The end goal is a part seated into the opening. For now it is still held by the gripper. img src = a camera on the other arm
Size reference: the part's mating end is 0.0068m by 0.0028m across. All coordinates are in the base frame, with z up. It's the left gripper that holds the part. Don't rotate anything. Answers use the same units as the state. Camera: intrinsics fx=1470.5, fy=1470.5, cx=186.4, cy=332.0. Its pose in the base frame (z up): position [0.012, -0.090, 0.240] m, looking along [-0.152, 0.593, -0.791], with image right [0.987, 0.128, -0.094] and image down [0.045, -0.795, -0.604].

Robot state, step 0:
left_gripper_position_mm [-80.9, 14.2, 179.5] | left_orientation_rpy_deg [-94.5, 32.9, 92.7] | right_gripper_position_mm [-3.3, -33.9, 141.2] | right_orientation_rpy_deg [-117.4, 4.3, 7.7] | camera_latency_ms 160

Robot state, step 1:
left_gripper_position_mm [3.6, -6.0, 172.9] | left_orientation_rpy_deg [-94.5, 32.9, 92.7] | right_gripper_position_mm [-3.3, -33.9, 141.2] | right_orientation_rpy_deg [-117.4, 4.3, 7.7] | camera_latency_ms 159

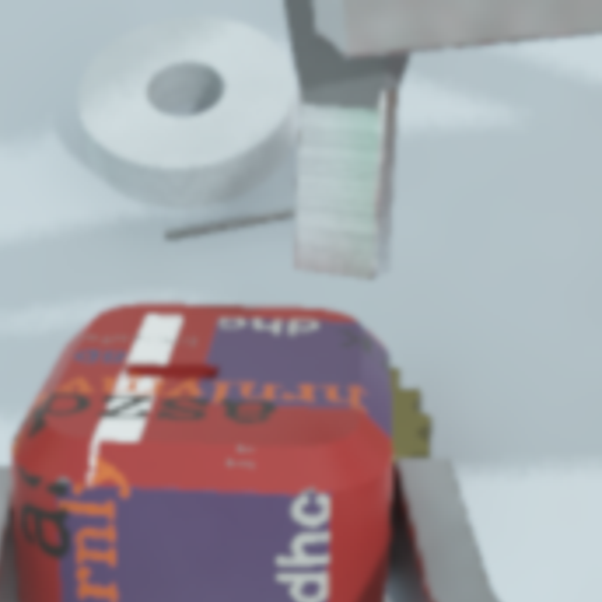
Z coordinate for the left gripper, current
172.9
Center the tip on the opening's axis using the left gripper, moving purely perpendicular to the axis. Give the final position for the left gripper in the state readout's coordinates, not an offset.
[-8.7, -8.3, 174.4]
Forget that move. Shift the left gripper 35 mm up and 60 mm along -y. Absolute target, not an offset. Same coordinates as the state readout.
[3.6, -66.0, 207.9]
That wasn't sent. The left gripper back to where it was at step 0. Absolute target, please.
[-80.9, 14.2, 179.5]
